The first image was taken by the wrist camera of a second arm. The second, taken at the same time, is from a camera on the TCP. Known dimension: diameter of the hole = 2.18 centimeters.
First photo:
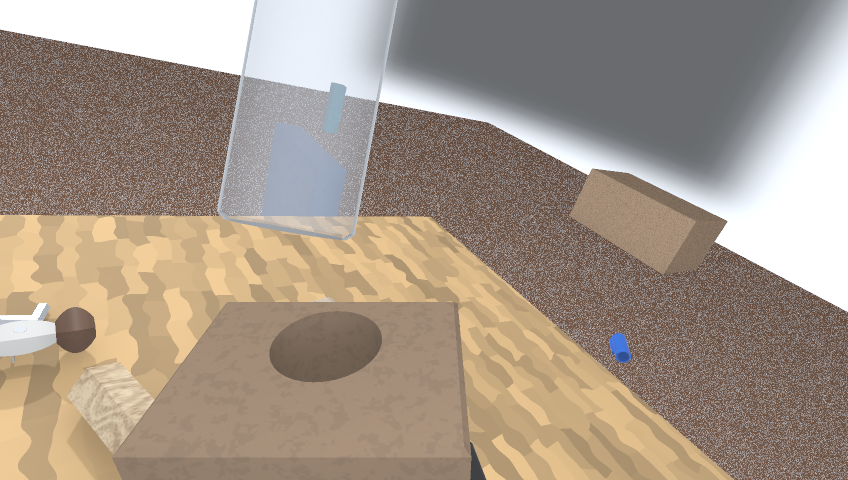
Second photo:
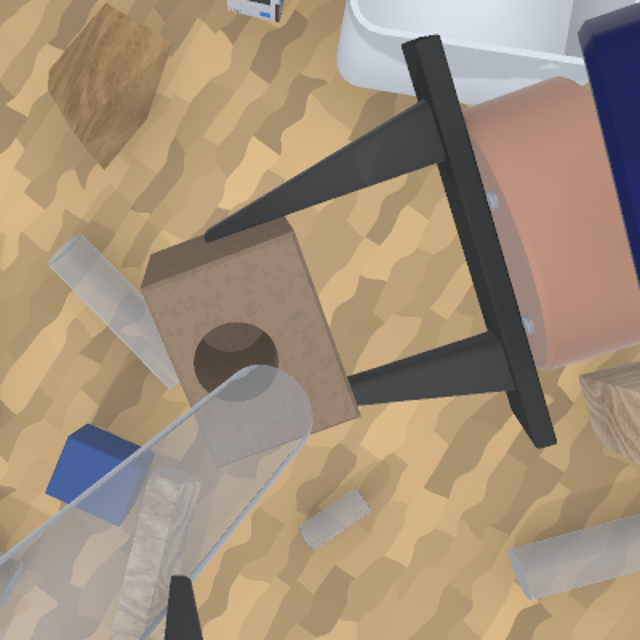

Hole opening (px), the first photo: (326, 342)
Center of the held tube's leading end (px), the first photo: (287, 229)
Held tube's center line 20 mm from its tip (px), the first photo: (310, 106)
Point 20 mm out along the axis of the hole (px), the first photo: (315, 253)
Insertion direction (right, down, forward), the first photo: [0.00, 0.90, 0.44]
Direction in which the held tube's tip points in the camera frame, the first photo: [-0.18, 0.98, 0.02]
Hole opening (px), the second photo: (236, 362)
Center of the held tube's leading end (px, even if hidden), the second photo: (268, 409)
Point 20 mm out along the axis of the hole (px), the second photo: (240, 395)
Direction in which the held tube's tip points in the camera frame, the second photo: [0.43, -0.19, 0.88]
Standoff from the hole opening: 27 mm
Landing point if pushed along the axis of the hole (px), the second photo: (258, 363)
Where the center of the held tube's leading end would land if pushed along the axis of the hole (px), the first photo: (308, 360)
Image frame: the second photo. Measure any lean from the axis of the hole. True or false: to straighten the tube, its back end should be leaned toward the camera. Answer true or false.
false
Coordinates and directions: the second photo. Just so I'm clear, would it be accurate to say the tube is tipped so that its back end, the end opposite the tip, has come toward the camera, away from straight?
Yes
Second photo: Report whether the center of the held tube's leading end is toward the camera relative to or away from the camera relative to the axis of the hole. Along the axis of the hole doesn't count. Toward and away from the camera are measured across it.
Away
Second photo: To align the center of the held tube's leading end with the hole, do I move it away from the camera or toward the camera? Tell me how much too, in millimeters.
Toward, 1 mm
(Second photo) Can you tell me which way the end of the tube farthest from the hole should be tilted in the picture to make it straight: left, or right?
Right
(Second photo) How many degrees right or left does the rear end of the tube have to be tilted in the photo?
27° right.
